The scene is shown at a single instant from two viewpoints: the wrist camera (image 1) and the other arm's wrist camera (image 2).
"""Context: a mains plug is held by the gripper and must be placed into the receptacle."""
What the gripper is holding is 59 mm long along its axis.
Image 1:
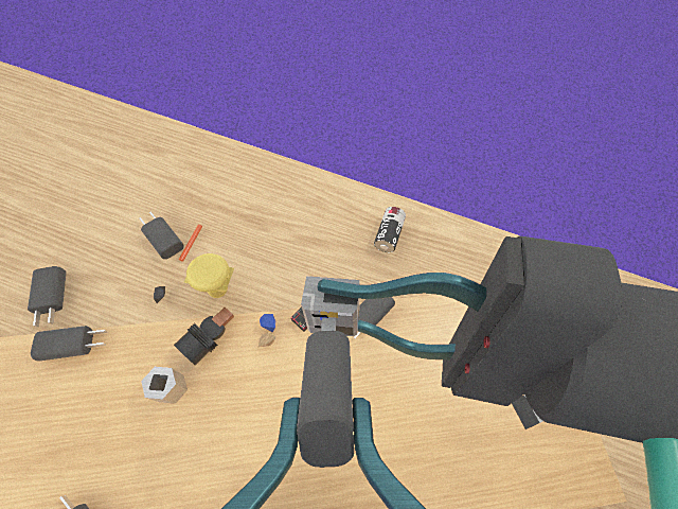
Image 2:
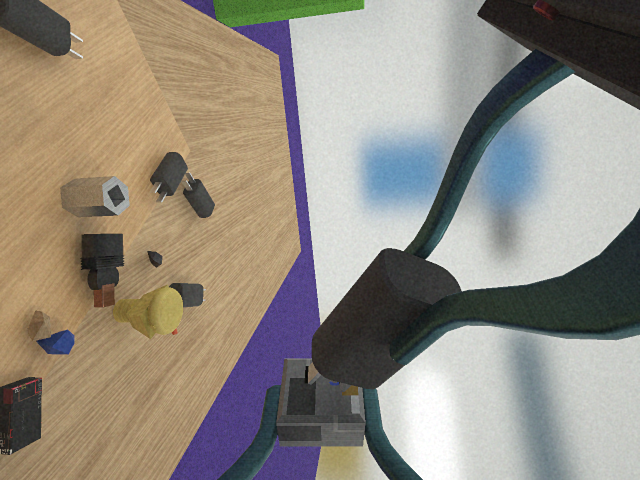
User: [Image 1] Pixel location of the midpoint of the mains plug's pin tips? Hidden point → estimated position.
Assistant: x=329, y=329
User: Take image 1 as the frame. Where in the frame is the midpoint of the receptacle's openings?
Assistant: x=321, y=321
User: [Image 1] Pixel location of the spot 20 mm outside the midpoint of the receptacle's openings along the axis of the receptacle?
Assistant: x=314, y=362
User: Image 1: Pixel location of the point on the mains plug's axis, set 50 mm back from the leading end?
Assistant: x=326, y=421
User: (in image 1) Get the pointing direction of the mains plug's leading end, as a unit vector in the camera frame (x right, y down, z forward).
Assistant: [-0.02, -0.47, 0.88]
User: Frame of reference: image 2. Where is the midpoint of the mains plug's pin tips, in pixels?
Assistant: x=325, y=379
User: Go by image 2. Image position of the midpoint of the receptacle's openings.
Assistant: x=325, y=374
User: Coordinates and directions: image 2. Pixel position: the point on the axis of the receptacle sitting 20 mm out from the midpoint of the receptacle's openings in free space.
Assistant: x=325, y=338
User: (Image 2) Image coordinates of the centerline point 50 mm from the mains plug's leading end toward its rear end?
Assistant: x=405, y=299
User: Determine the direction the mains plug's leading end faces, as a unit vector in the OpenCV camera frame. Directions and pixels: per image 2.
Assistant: [-0.44, 0.68, 0.58]
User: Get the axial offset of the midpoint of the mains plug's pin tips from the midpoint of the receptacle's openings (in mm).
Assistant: 3.5 mm
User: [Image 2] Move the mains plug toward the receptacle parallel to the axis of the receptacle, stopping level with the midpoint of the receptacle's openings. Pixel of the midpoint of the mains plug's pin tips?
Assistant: x=325, y=385
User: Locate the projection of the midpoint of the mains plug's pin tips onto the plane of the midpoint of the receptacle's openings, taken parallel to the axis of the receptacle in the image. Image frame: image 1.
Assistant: x=330, y=322
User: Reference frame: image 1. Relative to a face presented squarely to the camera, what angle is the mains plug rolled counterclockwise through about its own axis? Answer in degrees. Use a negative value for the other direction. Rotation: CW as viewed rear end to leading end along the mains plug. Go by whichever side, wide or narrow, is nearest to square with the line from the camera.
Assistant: 5
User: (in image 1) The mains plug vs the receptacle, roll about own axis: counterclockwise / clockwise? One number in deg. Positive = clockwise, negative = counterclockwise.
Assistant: -2
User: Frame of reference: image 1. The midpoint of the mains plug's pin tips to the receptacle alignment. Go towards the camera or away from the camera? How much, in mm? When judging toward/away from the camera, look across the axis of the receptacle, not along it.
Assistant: Away, 0.7 mm
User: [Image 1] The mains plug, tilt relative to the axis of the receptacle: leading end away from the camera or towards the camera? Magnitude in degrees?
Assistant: Away, 27 degrees
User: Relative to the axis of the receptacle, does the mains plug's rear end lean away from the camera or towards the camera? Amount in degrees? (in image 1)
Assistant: Towards, 27 degrees
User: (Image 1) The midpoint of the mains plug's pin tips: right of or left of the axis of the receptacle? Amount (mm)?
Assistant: Right, 4.6 mm
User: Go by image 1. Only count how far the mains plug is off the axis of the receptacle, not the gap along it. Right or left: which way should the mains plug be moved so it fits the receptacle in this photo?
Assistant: left
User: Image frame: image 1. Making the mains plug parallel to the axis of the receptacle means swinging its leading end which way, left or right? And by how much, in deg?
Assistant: Right, 4 degrees
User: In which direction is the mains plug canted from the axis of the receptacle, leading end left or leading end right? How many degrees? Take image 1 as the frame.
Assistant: Left, 4 degrees
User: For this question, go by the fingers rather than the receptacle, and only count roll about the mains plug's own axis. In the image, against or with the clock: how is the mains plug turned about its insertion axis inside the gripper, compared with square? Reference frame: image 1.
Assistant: against the clock
